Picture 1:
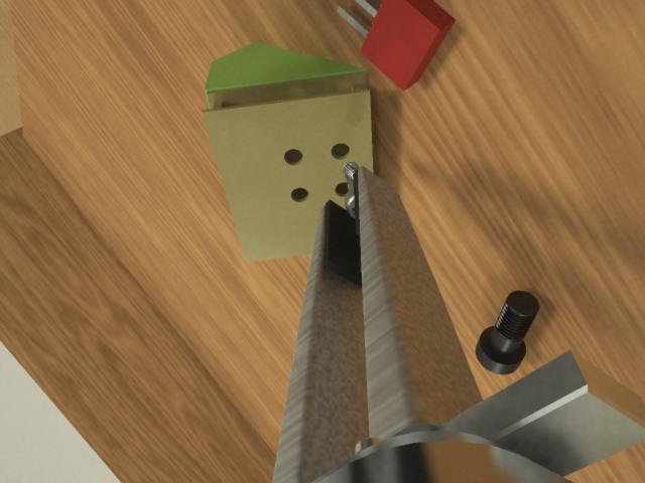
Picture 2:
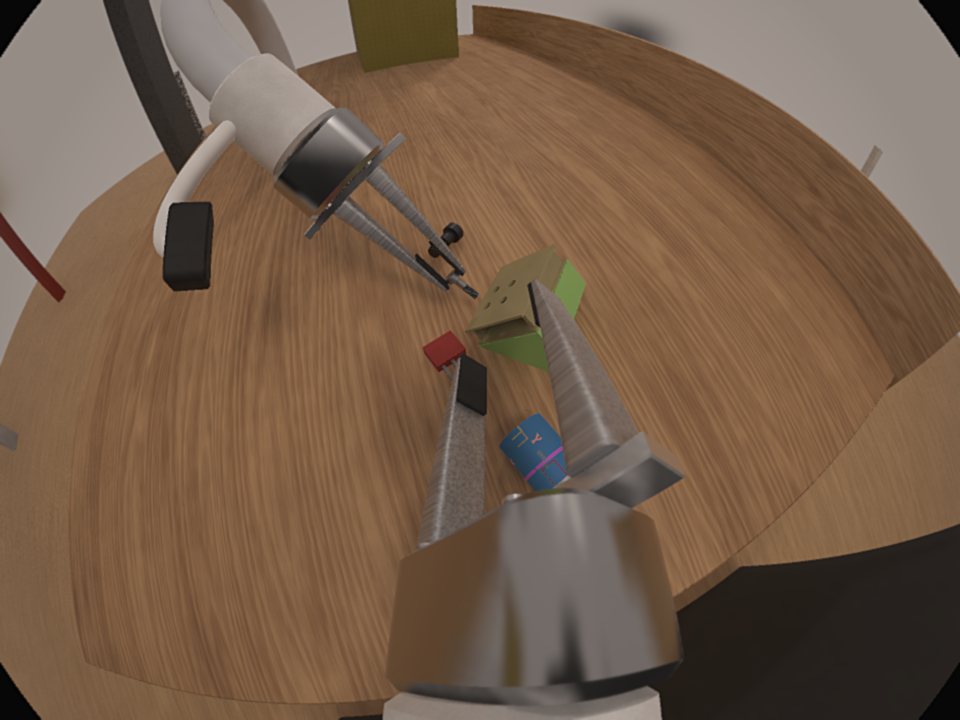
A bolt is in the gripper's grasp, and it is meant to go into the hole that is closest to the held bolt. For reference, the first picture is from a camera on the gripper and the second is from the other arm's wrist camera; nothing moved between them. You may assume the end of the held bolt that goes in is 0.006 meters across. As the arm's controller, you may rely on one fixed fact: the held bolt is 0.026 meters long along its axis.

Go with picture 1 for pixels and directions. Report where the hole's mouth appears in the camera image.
(340, 151)
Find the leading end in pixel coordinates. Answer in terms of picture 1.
(350, 168)
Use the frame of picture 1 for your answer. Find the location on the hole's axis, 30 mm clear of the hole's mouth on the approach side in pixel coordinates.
(348, 199)
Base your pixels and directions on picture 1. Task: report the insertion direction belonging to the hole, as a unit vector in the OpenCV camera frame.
[-0.06, -0.66, 0.74]
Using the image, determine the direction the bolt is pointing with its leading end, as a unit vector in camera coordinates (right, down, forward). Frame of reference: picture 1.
[-0.13, -0.60, 0.79]
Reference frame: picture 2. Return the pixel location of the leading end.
(476, 296)
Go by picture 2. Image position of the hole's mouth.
(486, 305)
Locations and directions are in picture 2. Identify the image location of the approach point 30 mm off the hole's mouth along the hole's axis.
(459, 278)
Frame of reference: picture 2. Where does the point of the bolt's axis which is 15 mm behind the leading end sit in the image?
(461, 284)
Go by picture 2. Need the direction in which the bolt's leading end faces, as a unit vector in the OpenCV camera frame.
[0.73, 0.53, 0.43]
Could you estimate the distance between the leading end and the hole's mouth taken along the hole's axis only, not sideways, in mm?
10
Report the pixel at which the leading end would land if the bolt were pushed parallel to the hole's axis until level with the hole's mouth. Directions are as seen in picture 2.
(485, 305)
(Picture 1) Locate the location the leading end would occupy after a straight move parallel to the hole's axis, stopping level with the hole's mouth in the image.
(347, 154)
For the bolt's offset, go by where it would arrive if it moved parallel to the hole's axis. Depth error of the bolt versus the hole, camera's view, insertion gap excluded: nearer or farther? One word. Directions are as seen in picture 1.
farther
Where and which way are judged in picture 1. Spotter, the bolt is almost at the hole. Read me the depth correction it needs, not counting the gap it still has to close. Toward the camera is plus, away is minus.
+2 mm
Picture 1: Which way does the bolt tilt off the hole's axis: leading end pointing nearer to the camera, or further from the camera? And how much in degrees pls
4° further
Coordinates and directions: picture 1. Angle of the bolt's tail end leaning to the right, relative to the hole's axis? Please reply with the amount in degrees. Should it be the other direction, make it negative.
4
